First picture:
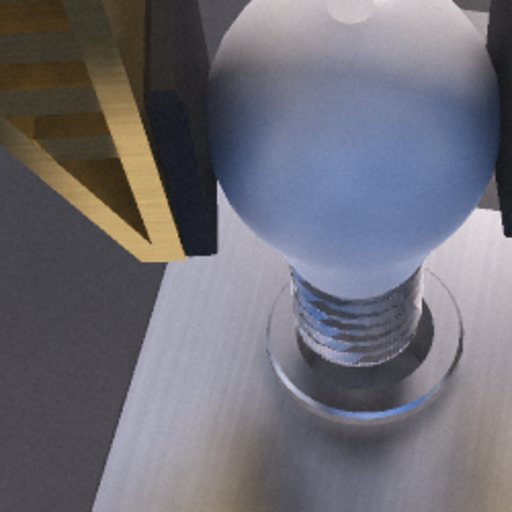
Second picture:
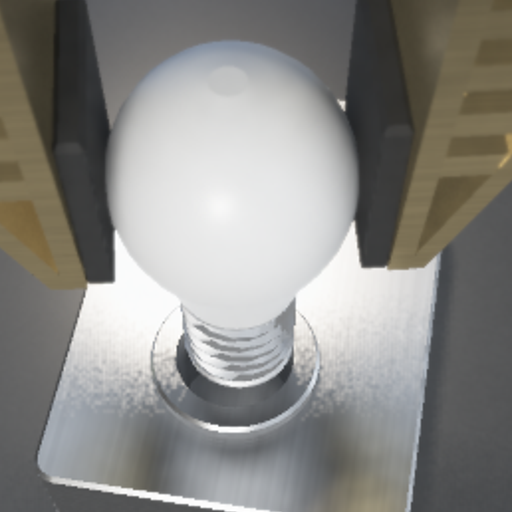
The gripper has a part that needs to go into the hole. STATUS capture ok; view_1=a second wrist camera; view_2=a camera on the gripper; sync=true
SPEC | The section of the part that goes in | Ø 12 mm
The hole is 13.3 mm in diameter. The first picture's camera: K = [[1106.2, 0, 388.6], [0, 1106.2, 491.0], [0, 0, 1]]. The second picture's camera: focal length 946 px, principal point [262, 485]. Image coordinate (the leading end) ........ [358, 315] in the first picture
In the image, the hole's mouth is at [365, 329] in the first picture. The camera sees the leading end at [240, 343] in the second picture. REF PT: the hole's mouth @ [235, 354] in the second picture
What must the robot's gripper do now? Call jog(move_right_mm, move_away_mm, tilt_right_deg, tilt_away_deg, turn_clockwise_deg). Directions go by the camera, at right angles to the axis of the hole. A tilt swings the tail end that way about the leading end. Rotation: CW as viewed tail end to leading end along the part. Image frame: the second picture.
jog(-0.6, 0.0, 0, 0, 0)
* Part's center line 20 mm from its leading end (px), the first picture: [354, 173]
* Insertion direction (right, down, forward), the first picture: [-0.01, 0.40, 0.92]
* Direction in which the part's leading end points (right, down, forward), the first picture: [-0.01, 0.40, 0.92]
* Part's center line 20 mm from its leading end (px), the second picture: [234, 223]
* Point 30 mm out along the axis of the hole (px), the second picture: [225, 163]
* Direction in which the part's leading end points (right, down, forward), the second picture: [0.00, 0.40, 0.92]
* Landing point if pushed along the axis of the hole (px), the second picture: [240, 354]
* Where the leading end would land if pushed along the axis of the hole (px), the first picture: [358, 329]
